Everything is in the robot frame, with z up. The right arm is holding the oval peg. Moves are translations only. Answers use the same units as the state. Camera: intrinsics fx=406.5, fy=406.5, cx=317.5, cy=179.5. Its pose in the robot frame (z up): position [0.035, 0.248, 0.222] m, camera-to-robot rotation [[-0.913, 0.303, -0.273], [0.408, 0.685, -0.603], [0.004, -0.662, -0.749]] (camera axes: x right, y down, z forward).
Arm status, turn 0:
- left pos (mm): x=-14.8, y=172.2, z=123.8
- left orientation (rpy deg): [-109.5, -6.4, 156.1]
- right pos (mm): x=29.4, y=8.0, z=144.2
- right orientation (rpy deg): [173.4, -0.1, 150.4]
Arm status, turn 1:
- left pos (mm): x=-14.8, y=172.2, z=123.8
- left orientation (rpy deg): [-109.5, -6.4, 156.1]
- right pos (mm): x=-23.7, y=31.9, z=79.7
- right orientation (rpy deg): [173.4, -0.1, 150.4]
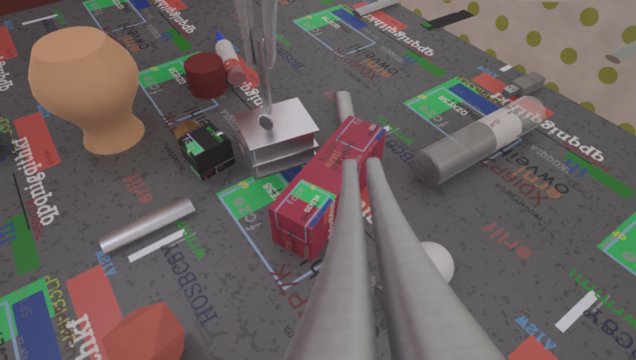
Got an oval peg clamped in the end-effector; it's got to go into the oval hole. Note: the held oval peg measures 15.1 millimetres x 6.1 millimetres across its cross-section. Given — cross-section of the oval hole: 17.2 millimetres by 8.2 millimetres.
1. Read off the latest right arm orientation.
[173.4, -0.1, 150.4]
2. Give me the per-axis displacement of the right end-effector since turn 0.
x=-53.1, y=23.9, z=-64.5
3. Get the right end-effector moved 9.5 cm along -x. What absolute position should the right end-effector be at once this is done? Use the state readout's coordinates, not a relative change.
x=-118.7, y=31.9, z=79.7
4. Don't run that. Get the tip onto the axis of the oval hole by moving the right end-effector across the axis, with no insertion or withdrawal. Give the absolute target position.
x=-21.0, y=31.8, z=79.7
